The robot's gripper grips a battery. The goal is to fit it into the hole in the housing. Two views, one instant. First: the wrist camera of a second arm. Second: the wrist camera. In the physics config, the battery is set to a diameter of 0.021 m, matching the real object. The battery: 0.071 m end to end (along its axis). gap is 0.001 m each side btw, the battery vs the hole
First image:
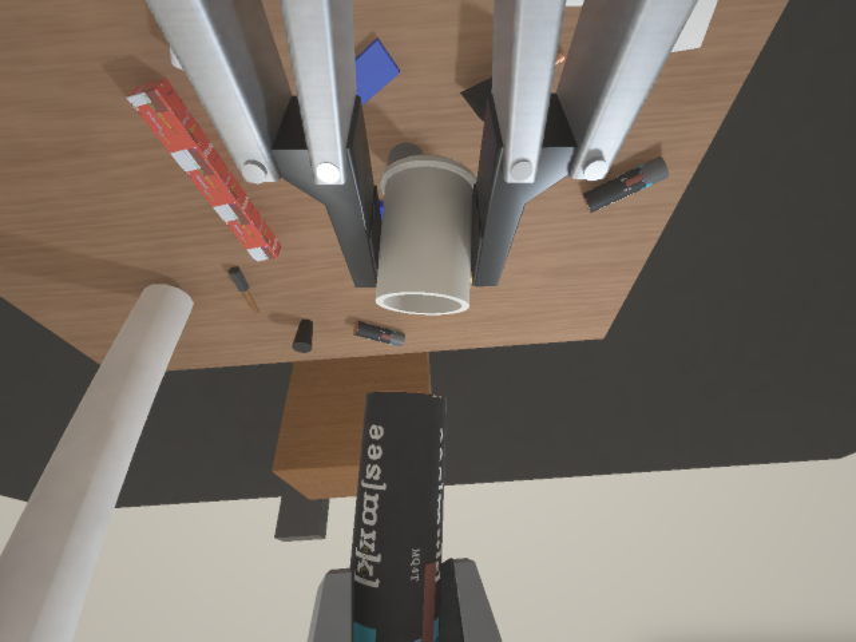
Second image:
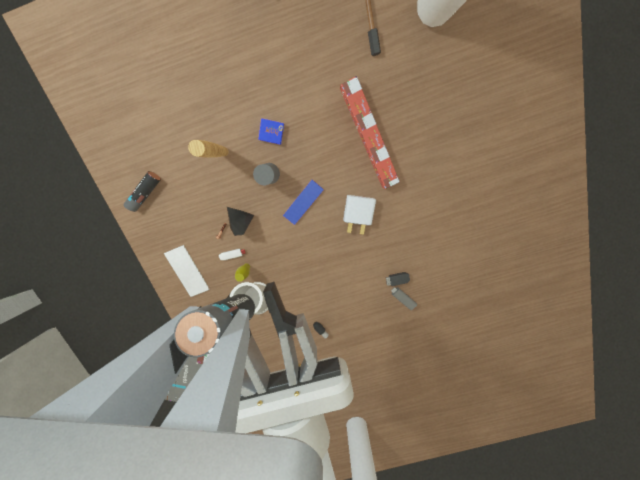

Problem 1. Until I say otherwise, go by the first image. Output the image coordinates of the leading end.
[406, 395]
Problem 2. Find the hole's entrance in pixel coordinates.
[422, 304]
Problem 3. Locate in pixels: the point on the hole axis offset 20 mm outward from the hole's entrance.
[418, 373]
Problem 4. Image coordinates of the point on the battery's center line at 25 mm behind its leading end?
[400, 500]
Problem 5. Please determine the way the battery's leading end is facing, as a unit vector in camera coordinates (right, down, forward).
[0.05, -0.96, 0.29]
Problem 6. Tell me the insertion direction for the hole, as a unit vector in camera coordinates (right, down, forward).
[0.05, -0.98, 0.19]
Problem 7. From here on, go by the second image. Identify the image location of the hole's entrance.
[245, 299]
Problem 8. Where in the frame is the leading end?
[240, 308]
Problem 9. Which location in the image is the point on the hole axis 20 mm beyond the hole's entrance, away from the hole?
[238, 300]
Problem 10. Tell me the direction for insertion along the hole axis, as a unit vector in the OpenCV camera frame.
[0.01, 0.19, 0.98]
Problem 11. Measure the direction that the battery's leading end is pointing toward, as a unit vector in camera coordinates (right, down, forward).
[-0.01, 0.09, 1.00]
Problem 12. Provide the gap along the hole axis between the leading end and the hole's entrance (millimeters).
26.1
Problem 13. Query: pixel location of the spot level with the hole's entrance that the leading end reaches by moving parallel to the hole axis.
[250, 306]
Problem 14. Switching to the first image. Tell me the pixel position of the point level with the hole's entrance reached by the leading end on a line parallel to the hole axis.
[412, 298]
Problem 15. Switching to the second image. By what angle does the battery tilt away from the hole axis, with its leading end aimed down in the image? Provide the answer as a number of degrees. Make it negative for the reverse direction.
-6
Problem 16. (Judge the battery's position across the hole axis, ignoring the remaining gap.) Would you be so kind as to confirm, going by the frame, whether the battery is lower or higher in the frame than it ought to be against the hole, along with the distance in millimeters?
Lower, 6.2 mm
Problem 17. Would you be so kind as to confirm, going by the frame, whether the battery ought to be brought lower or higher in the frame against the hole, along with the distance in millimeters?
Higher, 6.2 mm
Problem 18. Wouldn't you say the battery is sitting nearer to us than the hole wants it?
Yes
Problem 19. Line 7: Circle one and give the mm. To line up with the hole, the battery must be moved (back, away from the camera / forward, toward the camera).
Back, away from the camera, 3.3 mm
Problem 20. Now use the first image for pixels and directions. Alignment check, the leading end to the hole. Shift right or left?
Right
